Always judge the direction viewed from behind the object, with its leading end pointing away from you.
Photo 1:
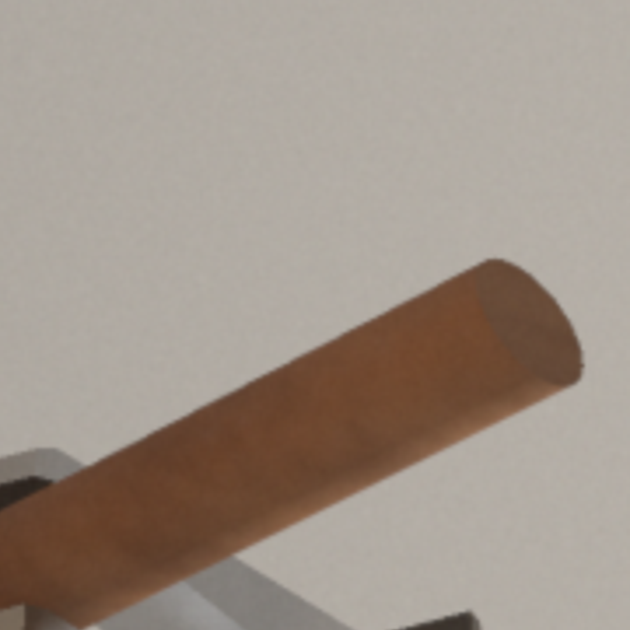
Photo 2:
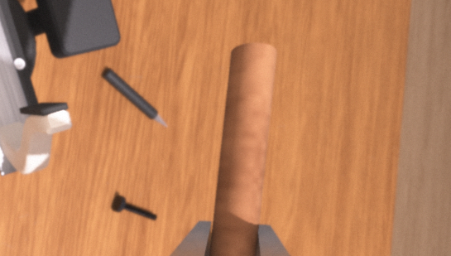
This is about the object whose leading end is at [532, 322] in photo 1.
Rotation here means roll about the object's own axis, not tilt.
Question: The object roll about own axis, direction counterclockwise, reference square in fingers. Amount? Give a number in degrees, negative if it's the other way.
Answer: -18
